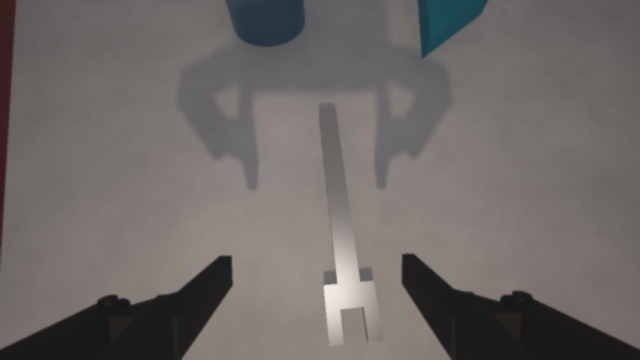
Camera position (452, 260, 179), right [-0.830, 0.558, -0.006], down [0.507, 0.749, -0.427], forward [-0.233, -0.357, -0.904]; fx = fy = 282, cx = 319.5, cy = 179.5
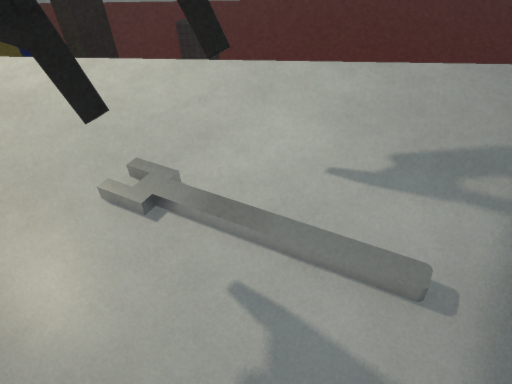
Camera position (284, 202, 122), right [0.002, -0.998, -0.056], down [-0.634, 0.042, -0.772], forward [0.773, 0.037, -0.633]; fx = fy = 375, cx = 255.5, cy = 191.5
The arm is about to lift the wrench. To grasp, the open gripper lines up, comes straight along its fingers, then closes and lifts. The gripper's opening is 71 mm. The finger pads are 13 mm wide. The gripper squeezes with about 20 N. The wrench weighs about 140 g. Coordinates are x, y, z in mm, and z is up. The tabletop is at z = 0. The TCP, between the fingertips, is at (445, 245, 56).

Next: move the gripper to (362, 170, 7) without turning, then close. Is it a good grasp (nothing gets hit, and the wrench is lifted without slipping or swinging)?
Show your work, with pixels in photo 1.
Open fingertips: (306, 126) and (401, 125)
Their height above the table: 7 mm
Way in: clear.
The fingers overlap it by 5 mm from their tips.
Width at the pads: 13 mm
Once gripped, the pads press on it about 5° from head-on.
Weight: about 140 g
Center of mass: (339, 216)
The pads can hold that.
Answer: Yes
